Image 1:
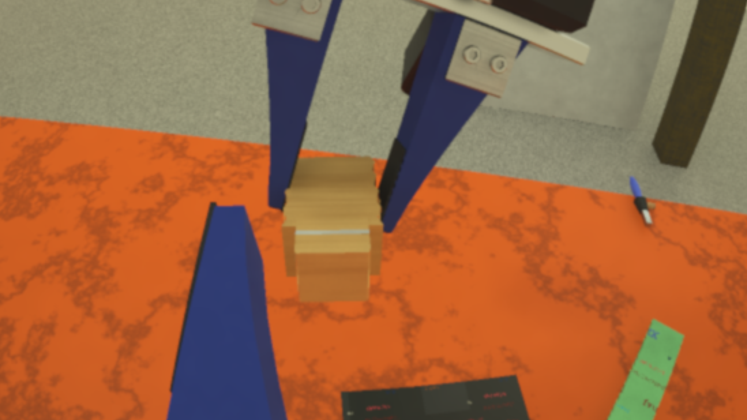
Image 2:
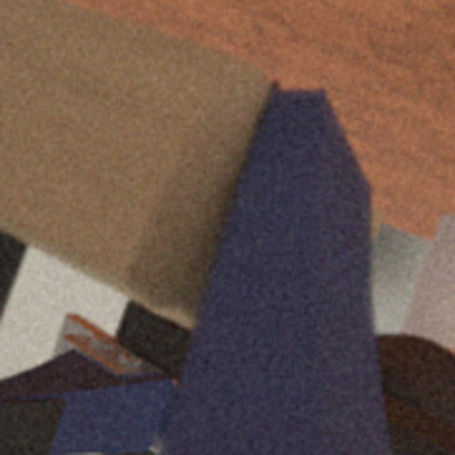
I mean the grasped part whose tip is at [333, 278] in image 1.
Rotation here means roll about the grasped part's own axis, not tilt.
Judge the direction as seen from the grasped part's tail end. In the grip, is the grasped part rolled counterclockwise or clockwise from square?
Clockwise
